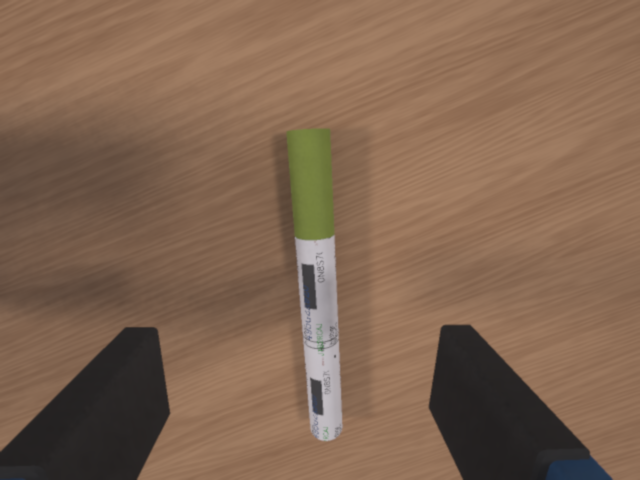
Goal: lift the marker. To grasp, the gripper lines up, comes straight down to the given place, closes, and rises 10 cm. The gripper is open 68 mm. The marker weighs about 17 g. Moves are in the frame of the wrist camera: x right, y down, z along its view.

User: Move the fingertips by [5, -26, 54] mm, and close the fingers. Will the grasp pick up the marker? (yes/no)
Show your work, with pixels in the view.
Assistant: Open fingertips: [242, 256] and [400, 257]
Their height above the table: 4 mm
Way in: clear.
The fingers overlap it by 12 mm from their tips.
Width at the pads: 16 mm
Once gripped, the pads press on it head-on.
Weight: about 17 g
Center of mass: [318, 300], 22 mm horizontally from the middle of where it's gripped
The pads can hold that.
Answer: yes

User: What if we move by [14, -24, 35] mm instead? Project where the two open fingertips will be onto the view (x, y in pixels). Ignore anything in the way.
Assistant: [253, 264] and [436, 265]
